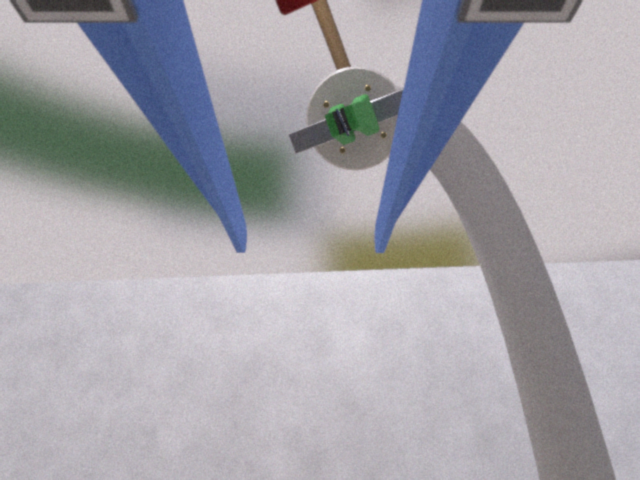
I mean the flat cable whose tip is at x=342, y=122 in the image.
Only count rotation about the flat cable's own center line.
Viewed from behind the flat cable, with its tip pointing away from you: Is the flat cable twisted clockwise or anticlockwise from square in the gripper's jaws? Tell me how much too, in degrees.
clockwise, 4°
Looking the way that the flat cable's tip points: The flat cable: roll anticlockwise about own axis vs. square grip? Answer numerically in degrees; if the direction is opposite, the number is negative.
-4
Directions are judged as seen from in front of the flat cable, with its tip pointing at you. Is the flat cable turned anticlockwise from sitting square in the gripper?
yes
